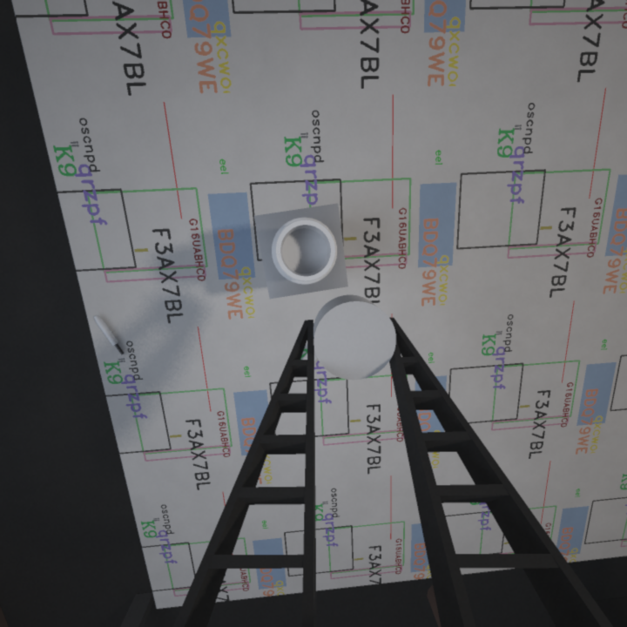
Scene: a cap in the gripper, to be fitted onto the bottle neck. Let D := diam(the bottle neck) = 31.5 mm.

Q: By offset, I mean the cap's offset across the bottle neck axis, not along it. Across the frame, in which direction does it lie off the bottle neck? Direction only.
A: right
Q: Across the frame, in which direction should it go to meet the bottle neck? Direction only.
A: left
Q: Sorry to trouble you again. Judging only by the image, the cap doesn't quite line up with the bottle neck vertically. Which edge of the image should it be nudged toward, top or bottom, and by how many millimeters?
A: Top, 39 mm
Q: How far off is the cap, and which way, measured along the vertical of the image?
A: 39 mm toward the bottom
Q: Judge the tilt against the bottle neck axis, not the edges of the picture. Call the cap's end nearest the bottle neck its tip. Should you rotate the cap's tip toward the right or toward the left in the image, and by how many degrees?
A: Toward the left, 3°
